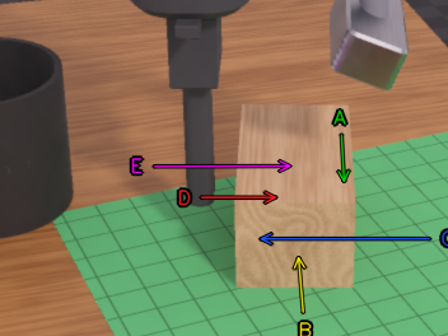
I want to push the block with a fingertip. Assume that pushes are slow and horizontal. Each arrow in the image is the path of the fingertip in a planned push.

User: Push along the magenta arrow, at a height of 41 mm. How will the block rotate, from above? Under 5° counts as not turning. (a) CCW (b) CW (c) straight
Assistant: c

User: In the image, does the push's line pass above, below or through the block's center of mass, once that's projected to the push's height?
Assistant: Through it

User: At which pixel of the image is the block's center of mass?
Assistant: (295, 192)

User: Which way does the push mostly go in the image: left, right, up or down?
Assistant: right

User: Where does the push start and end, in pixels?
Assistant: From (154, 166) to (289, 166)
